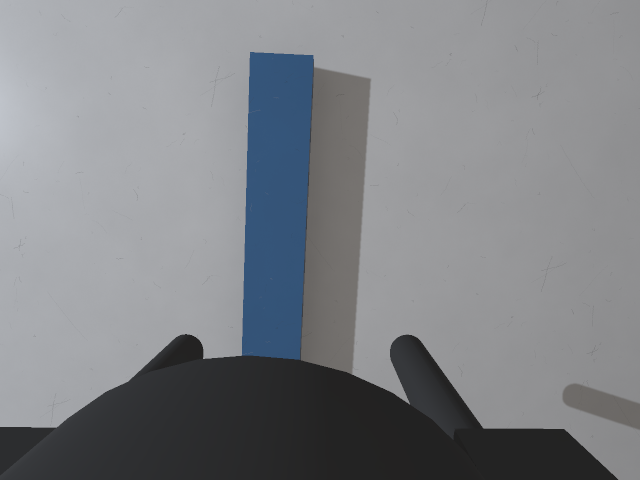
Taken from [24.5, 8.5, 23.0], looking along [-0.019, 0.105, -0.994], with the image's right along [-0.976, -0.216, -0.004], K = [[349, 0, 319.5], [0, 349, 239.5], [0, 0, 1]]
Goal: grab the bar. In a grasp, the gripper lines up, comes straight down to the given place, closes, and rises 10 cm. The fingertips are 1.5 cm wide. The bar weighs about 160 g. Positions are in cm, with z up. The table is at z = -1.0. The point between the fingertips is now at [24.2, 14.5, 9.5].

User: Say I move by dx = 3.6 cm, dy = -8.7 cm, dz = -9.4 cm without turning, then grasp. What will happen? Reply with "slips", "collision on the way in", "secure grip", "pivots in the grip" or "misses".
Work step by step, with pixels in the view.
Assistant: Open fingertips: [222, 150] and [339, 150]
Their height above the table: 1.1 cm
Way in: clear.
The fingers overlap it by 0.8 cm from their tips.
Width at the pads: 3.7 cm
Once gripped, the pads press on it head-on.
Weight: about 160 g
Center of mass: [276, 259], 7.2 cm horizontally from the middle of where it's gripped
The pads can hold that.
Answer: secure grip
